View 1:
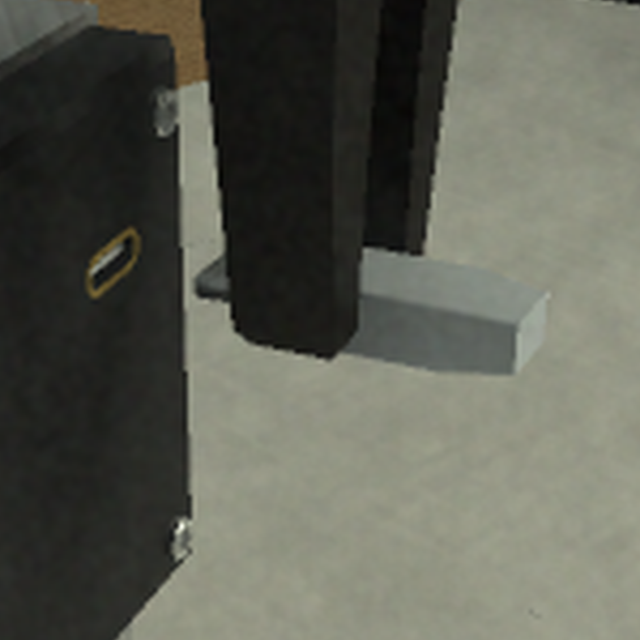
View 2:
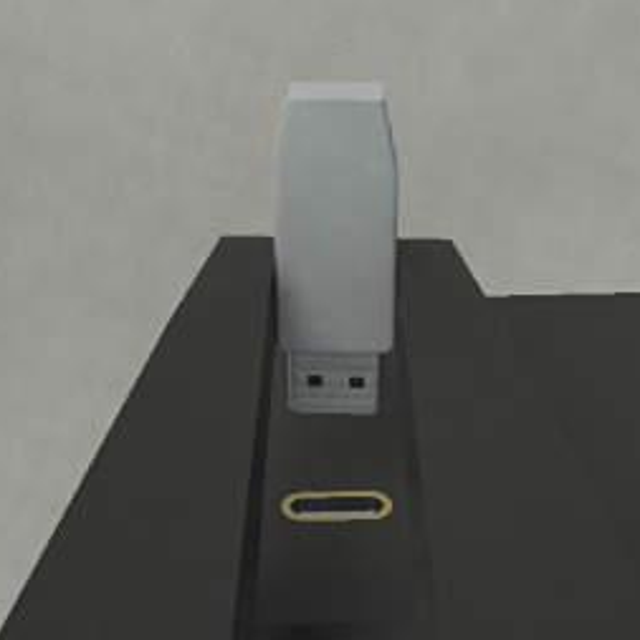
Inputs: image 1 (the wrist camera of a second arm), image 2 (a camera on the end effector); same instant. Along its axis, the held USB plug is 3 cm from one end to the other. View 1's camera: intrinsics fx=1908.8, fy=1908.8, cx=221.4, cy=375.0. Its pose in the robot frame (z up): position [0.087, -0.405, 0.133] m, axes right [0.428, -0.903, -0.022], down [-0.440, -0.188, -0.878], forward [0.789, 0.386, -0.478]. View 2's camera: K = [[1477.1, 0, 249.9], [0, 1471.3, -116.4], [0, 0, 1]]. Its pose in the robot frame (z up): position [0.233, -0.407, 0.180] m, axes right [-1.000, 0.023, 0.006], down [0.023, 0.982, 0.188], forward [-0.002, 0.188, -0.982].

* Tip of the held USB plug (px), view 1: (213, 272)
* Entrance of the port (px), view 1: (113, 262)
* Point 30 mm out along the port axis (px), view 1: (421, 319)
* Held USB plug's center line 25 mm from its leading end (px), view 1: (479, 323)
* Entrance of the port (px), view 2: (336, 506)
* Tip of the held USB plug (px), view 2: (335, 408)
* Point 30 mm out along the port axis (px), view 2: (332, 194)
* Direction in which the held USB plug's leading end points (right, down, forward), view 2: [0.01, 0.98, 0.19]
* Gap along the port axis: 1.02 cm
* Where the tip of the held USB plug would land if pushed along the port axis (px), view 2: (336, 511)
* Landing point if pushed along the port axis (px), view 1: (112, 253)

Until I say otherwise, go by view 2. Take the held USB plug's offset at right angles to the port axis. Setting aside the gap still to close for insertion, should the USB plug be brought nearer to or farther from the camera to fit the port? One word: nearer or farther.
farther

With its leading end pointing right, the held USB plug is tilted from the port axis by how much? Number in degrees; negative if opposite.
-1
